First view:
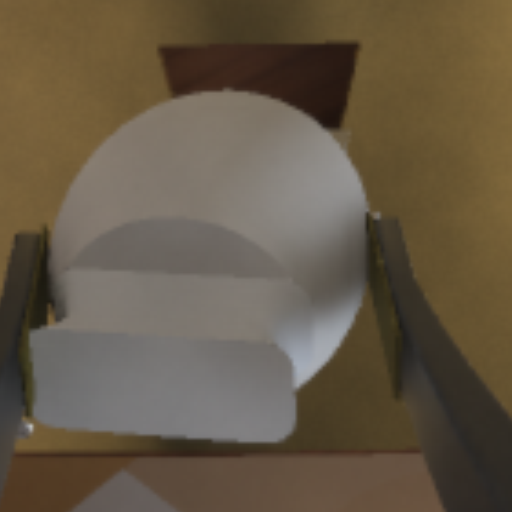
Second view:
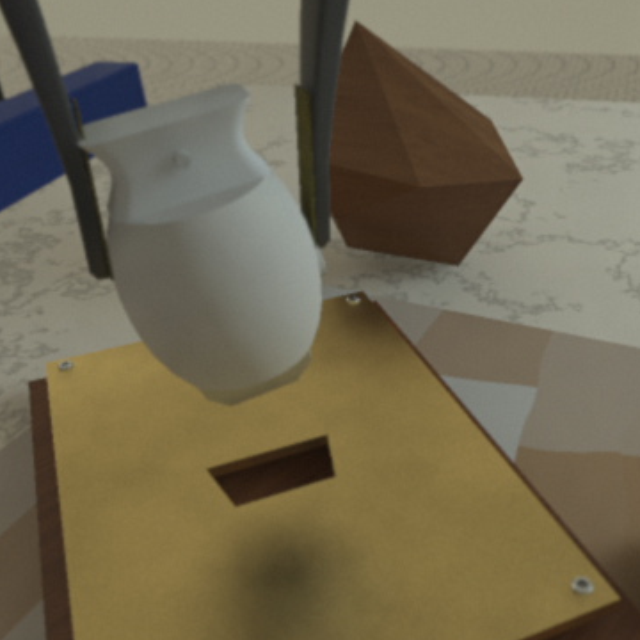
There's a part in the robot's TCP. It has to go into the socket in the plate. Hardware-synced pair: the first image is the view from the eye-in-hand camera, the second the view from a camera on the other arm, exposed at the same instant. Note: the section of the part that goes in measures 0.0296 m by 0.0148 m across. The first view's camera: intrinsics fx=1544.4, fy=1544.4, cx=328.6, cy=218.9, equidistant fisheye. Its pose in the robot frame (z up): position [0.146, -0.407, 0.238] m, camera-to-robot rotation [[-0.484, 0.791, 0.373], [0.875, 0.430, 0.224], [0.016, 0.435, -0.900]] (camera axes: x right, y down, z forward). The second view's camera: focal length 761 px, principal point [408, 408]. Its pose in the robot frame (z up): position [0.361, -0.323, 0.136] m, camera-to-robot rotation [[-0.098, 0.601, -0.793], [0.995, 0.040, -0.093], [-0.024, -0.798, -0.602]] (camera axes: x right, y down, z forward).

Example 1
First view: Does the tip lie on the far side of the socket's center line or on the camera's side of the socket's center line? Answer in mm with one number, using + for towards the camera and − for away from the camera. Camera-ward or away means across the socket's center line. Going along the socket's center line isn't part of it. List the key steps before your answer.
The first view: tip at [250, 159], socket at [259, 93]
The second view: tip at [258, 382], socket at [277, 470]
Let g be the gap along the axis, d the offset away from the first view's camera, and s the offset to the right in the first view
s ≈ -0.7 mm
In the first view it looks 9.4 mm out along the axis: 0.36 g + 0.93 d = 9.4
In the second view it looks 20.2 mm out along the axis: 0.76 g - 0.65 d + 0.05 s = 20.2
Solving: g = 26.5 mm, d = -0.1 mm
Answer: 0.1
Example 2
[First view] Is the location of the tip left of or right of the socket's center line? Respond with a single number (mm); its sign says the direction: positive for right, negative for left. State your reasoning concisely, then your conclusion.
Tip at [250, 159], socket at [259, 93]
Gap along the axis ≈ 26.5 mm
Pushed straight in, it lands at [255, 92]
Its miss has a component of 4.2 px left
Scale that way ≈ 6.39 px/mm
Offset = 4.2 / 6.39 = 0.7 mm
Answer: -0.7
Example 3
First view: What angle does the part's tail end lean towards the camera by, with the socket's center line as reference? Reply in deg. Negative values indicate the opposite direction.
-1
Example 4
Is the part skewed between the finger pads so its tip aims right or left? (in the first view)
Right
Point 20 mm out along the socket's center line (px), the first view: [256, 143]
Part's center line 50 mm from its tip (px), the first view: [175, 339]
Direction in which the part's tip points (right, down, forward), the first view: [0.12, -0.44, 0.89]
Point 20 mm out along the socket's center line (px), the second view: [265, 405]
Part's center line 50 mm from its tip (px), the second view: [182, 168]
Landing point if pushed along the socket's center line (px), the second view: [274, 470]
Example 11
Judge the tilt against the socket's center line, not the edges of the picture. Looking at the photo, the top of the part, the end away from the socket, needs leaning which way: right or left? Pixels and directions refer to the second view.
right
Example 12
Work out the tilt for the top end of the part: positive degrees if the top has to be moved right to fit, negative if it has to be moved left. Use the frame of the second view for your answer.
+8°
